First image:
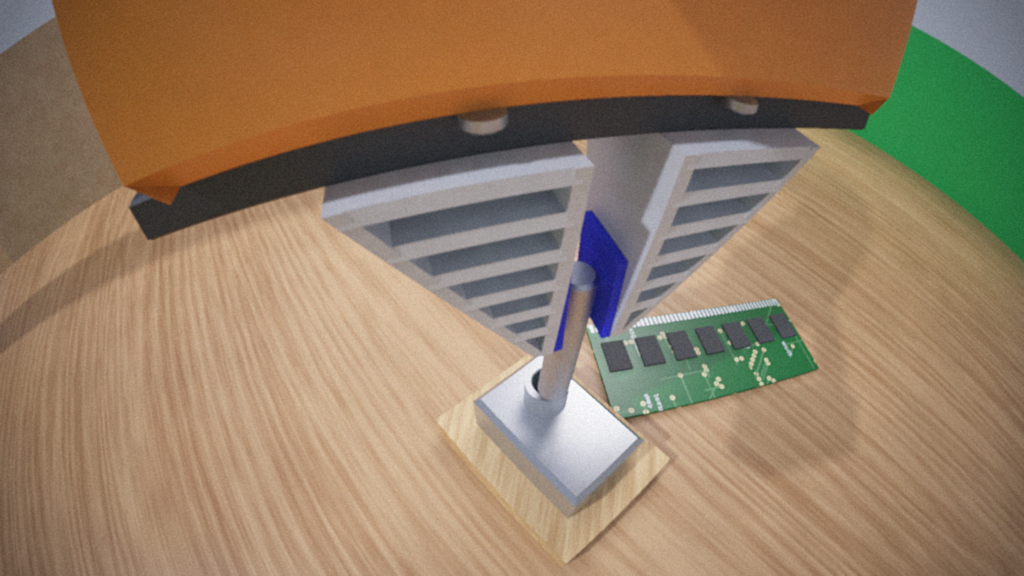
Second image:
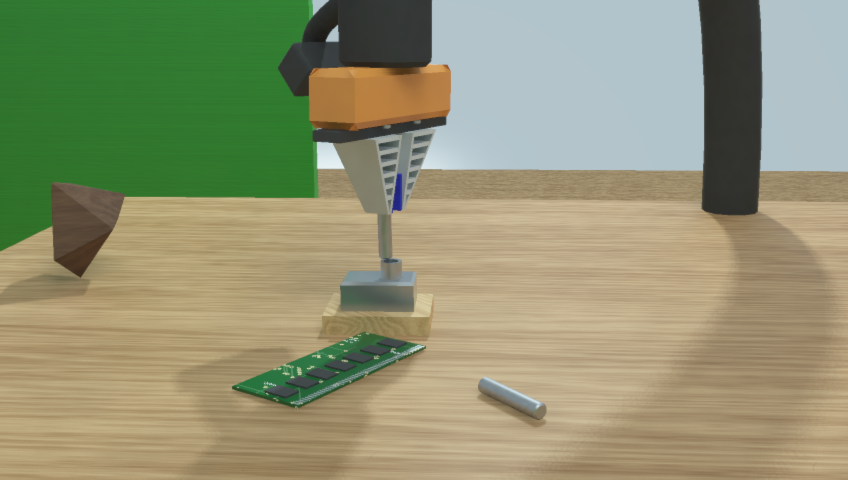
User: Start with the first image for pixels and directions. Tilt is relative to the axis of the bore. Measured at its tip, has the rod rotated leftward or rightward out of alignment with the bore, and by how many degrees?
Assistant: Leftward, 2°

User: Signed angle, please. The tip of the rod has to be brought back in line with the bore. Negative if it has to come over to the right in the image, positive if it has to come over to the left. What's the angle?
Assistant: -2°

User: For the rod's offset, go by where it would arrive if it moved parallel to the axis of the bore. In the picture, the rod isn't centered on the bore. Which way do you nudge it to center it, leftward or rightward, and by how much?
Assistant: Leftward, 1.6 mm

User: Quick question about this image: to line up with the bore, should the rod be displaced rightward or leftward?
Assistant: It should be displaced leftward.

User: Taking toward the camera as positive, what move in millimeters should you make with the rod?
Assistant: -3.1 mm

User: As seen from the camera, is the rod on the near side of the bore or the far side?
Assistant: near
